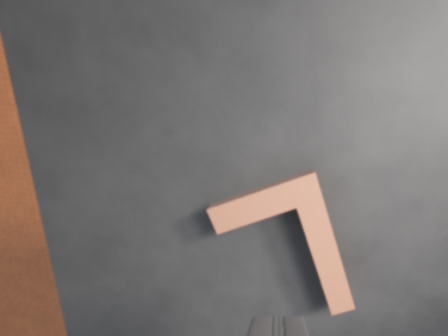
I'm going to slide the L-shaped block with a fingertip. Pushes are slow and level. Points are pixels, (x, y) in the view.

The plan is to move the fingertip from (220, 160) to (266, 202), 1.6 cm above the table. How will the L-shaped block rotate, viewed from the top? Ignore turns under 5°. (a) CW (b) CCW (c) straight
c
